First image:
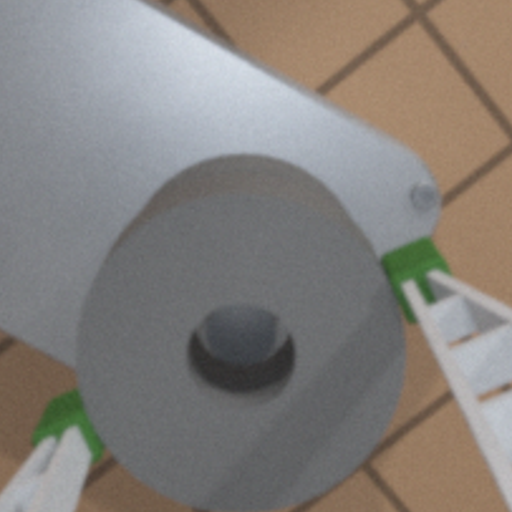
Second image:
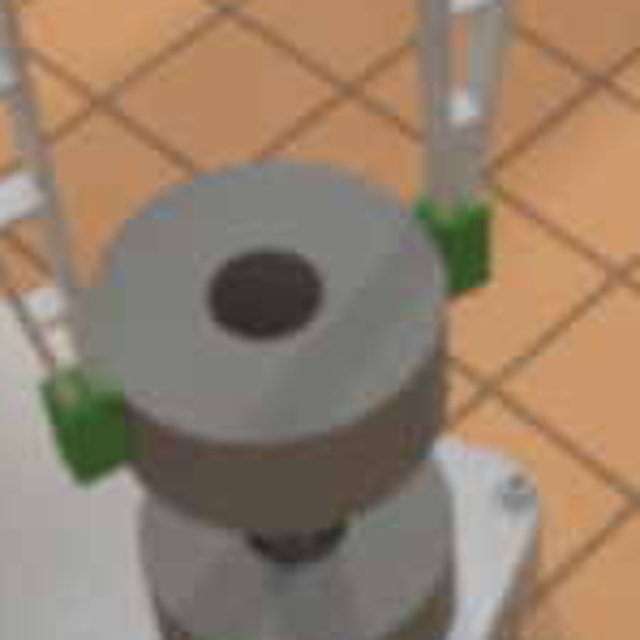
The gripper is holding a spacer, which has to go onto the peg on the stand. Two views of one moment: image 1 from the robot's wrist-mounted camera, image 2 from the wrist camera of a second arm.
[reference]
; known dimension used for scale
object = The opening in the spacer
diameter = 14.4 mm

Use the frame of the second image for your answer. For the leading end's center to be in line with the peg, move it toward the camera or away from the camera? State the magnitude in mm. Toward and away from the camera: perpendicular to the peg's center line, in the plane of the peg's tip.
Toward, 3.3 mm
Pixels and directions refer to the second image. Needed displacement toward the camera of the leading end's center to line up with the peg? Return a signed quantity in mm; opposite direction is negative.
3.3
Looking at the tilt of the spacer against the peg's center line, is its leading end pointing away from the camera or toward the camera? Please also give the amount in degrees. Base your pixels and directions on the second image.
0 degrees
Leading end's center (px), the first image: [242, 317]
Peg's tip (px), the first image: [241, 333]
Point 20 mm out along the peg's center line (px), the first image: [239, 373]
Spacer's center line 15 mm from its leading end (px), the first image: [241, 345]
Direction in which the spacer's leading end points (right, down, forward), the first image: [-0.02, -0.16, 0.99]
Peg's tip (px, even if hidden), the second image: [281, 428]
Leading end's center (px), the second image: [279, 392]
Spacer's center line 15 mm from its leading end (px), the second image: [268, 320]
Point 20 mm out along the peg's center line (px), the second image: [268, 333]
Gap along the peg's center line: 3.3 mm
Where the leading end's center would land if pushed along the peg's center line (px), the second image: [281, 408]
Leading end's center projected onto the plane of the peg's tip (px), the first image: [243, 311]
